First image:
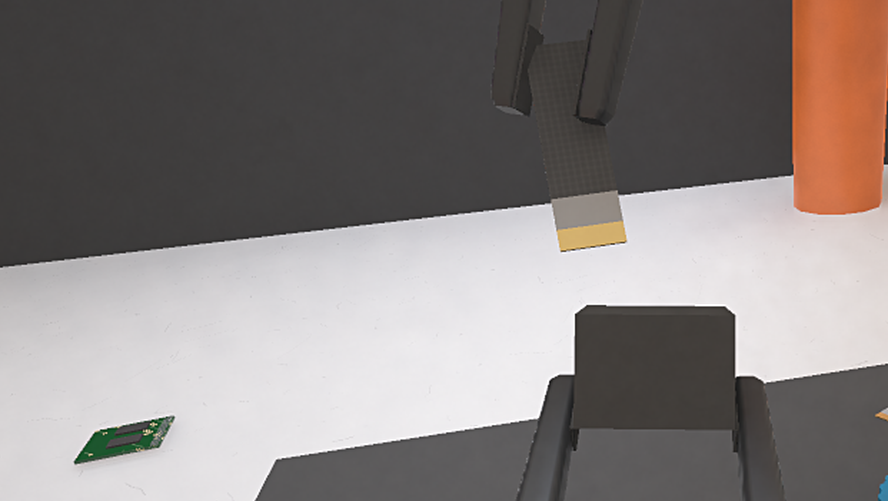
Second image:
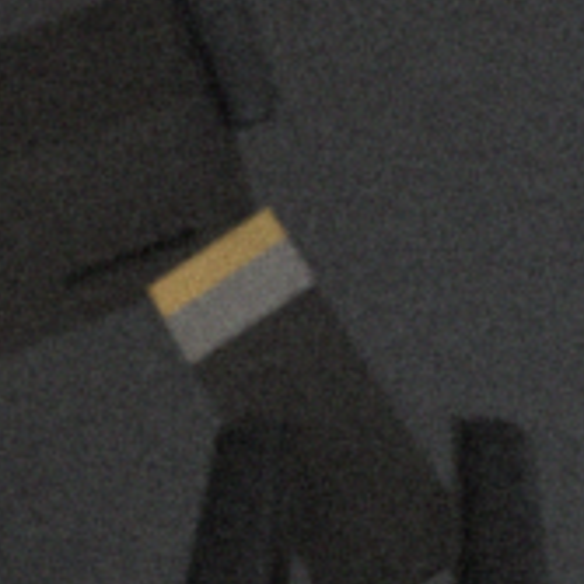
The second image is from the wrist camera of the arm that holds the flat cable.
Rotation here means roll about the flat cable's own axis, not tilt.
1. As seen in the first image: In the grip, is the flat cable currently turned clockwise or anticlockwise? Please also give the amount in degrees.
23° clockwise
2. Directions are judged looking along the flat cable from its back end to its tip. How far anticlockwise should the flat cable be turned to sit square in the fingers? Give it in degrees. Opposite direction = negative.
-23
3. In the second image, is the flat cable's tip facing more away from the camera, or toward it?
away
